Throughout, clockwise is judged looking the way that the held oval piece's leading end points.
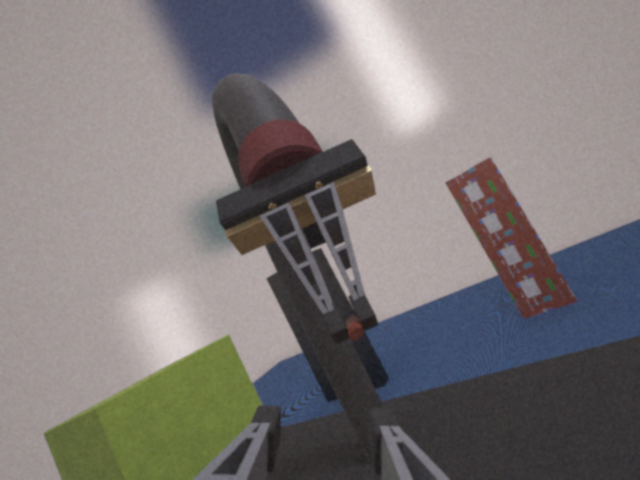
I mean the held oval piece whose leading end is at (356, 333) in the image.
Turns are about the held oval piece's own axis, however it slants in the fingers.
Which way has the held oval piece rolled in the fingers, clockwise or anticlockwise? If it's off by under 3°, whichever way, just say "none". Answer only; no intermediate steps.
clockwise

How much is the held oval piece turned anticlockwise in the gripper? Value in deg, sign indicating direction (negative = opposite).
-17

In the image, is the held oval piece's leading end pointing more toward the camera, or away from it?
toward
